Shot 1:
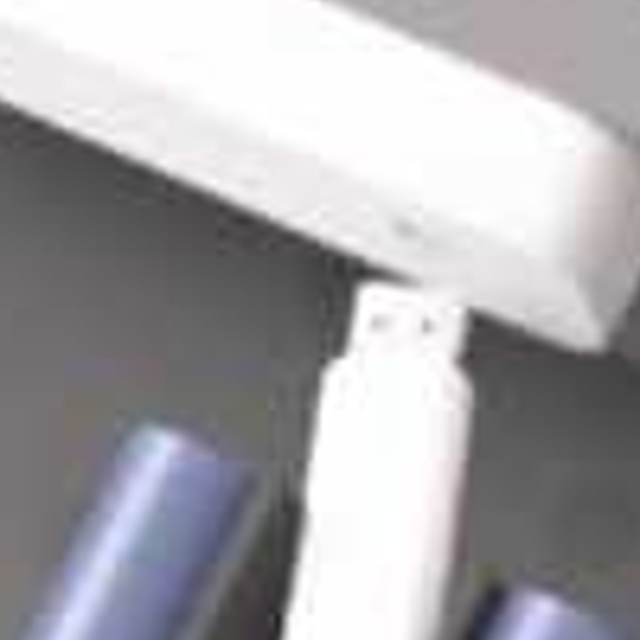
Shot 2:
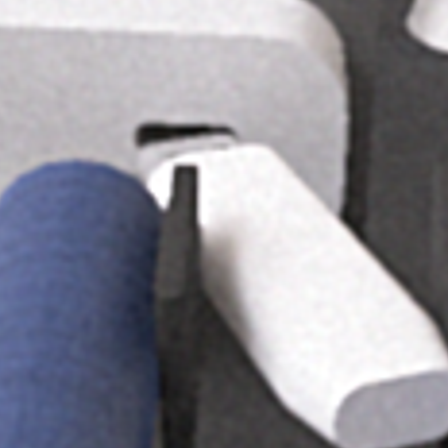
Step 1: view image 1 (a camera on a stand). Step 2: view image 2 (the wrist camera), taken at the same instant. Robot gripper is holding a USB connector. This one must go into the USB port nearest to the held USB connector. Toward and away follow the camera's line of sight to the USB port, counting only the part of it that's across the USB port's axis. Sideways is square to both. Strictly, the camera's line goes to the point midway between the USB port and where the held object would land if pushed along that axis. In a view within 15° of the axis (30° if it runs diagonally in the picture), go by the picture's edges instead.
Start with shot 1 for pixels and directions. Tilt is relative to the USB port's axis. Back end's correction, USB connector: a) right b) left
b

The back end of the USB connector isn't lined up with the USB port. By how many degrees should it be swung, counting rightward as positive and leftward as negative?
-18.2°

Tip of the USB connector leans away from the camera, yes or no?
Yes

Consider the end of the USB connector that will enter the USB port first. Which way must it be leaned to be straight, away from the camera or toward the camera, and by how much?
Toward the camera, 10.2°

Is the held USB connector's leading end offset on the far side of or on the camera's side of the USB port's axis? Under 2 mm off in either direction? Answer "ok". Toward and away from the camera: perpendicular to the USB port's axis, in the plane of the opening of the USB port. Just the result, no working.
ok

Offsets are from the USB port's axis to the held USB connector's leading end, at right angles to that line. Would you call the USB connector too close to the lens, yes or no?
Yes

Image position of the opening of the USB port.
x=440, y=245

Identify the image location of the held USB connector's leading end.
x=414, y=292

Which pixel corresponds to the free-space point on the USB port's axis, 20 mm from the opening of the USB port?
x=316, y=467

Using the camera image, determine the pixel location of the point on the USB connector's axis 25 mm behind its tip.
x=368, y=595

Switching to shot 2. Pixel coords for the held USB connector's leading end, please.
x=186, y=153

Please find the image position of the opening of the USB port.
x=185, y=138

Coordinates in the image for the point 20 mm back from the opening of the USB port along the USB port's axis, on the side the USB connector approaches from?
x=168, y=251

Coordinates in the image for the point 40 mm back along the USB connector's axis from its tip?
x=384, y=393

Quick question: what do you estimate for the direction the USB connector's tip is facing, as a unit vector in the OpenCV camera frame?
[-0.36, -0.33, 0.87]

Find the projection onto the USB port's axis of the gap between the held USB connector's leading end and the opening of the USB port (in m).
0.0045 m

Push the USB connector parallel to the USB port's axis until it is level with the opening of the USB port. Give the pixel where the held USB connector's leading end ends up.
x=190, y=130

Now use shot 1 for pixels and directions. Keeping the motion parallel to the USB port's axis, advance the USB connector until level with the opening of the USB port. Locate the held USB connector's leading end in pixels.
x=442, y=243
